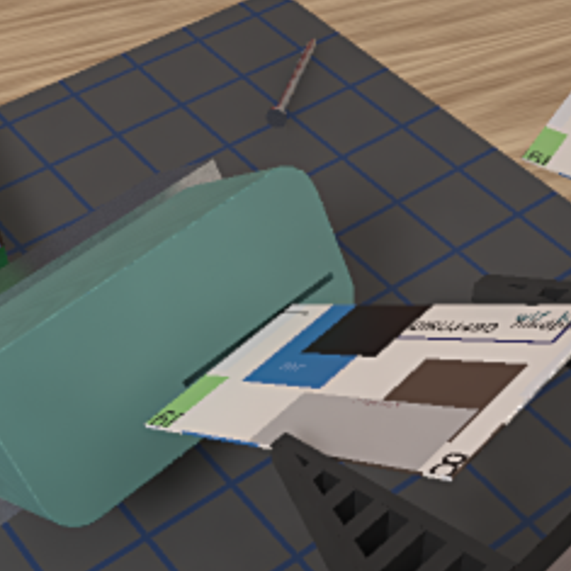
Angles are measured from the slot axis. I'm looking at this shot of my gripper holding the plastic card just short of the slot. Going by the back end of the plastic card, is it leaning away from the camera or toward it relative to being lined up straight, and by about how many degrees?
Away from the camera, 6°
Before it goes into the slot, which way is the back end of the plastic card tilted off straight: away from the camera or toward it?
The back end is tilted 6° away from the camera.
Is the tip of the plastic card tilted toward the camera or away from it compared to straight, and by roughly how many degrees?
Toward the camera, 6°
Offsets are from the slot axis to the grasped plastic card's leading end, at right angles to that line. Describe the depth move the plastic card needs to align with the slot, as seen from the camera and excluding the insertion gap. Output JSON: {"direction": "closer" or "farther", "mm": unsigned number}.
{"direction": "farther", "mm": 17.8}
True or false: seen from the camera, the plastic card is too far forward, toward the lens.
True
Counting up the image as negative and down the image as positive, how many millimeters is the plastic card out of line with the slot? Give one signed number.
+9.1 mm
